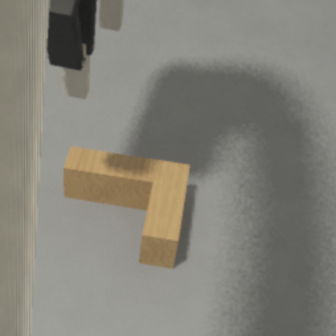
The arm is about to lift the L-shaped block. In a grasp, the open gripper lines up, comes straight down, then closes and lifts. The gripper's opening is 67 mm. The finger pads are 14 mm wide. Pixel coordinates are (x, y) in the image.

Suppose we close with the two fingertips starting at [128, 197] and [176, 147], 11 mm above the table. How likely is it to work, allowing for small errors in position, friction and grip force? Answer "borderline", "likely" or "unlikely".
borderline
